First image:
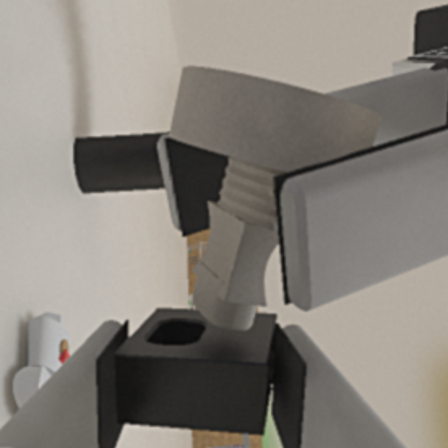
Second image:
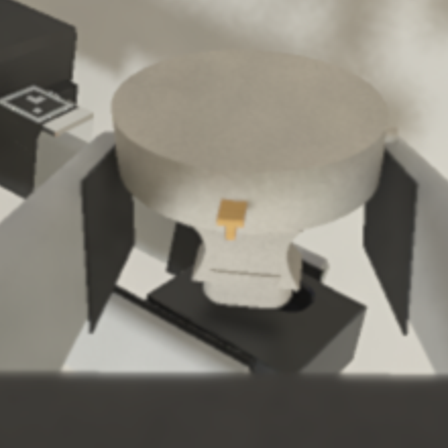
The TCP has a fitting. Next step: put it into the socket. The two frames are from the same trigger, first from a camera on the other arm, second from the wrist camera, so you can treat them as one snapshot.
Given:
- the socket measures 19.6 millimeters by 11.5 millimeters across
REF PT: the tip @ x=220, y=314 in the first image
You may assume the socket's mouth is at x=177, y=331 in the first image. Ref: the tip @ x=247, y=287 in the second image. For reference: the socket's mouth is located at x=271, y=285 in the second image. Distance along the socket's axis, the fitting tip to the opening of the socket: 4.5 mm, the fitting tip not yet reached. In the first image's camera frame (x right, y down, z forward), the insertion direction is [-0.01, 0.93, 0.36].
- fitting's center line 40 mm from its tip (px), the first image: x=269, y=128
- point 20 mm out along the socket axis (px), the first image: x=175, y=243
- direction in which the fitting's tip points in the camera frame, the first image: [-0.24, 0.90, 0.37]
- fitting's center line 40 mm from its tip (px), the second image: x=248, y=134
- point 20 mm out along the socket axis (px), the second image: x=285, y=209
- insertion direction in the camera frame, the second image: [-0.13, 0.87, 0.47]
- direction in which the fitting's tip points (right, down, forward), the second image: [0.00, 0.77, 0.64]
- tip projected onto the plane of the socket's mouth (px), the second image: x=245, y=304
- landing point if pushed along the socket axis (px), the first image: x=220, y=333

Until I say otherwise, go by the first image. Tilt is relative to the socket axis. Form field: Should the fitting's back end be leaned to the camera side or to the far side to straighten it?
The back end should be leaned 2° to the far side.

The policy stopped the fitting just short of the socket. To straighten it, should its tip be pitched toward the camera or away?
Its tip should be pitched toward the camera.

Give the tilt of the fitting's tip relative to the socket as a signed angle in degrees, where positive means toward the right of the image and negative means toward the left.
-13°

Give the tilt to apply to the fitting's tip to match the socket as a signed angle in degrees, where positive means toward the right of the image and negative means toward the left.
+13°

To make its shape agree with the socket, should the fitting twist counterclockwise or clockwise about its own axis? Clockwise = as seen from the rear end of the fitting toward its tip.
clockwise

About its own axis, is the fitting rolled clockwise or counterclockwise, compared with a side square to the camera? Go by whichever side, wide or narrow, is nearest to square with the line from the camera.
counterclockwise

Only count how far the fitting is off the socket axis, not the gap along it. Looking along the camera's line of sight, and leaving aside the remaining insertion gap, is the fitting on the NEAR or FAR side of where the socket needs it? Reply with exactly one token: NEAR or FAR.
NEAR

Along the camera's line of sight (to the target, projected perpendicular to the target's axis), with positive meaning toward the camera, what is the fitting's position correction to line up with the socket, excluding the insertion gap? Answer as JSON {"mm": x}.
{"mm": -1.9}

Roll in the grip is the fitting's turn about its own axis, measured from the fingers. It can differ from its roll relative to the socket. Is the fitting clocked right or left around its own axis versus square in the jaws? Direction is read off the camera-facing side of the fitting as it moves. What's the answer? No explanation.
left

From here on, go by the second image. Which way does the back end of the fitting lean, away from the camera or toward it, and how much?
Toward the camera, 12 degrees.

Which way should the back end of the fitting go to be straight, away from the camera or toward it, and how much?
Away from the camera, 12 degrees.
